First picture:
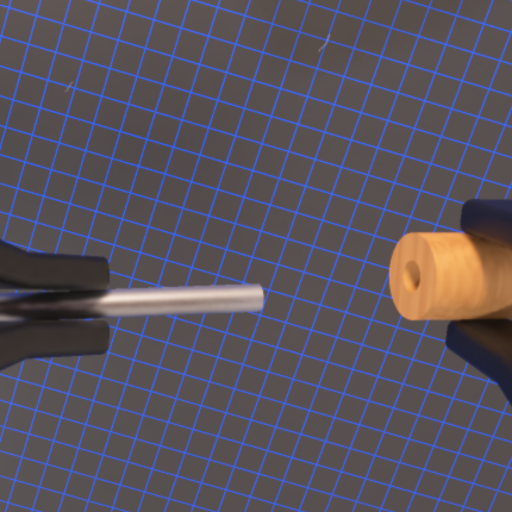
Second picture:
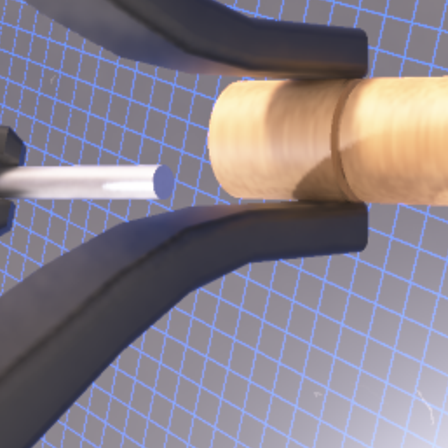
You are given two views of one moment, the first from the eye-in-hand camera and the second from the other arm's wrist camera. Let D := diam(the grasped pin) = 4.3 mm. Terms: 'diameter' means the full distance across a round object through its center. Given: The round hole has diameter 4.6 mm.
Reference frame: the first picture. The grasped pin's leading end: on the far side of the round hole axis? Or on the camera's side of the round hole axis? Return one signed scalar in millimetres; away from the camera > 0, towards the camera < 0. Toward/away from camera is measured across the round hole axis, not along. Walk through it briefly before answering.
The first picture: tip at (258, 297), round hole at (411, 276)
The second picture: tip at (163, 182), round hole at (243, 139)
Let g be the gap along the axis, d the offset away from the first picture's camera, and s the offset downward in the first picture
s ≈ 2.9 mm
In the first picture it looks 21.7 mm out along the axis: 0.87 g + 0.5 d - 0.01 s = 21.7
In the second picture it looks 9.7 mm out along the axis: 0.82 g - 0.56 d + 0.13 s = 9.7
Solving: g = 18.8 mm, d = 10.8 mm
Answer: +10.8
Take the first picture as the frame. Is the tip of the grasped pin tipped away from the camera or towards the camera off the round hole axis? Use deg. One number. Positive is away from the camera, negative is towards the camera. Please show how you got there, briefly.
Tip at (258, 297)
30 mm back along its center line: (65, 305)
If it were straight, that would be at (65, 299)
The difference has a component of 0.0 px away from the camera
At about 1.01 px/mm, that's 0.0 / 1.01 = 0.0 mm
Its rear end leans asin(0.0 / 30) = 0° that way
Answer: 0
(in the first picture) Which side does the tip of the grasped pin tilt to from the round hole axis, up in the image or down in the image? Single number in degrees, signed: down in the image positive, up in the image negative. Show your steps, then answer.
Tip at (258, 297)
30 mm back along its center line: (65, 305)
If it were straight, that would be at (65, 299)
The difference has a component of 5.5 px down in the image
At about 6.7 px/mm, that's 5.5 / 6.7 = 0.8 mm
Its rear end leans asin(0.8 / 30) = 2° that way, so its tip points up in the image
Answer: -2
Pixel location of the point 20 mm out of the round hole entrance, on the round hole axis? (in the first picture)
(278, 277)
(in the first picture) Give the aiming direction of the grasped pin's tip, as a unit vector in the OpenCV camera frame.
[0.99, -0.04, 0.12]
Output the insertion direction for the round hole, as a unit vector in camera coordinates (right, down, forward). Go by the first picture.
[0.99, -0.01, 0.13]
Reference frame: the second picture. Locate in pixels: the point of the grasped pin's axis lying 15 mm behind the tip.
(71, 182)
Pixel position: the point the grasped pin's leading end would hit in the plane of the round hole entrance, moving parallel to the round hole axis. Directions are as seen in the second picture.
(292, 186)
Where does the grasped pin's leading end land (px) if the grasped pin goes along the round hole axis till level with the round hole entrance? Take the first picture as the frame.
(374, 296)
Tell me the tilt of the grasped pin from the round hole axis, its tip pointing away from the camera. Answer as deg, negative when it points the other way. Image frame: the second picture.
0
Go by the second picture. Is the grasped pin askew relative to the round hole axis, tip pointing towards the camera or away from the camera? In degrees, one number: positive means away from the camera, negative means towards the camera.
0
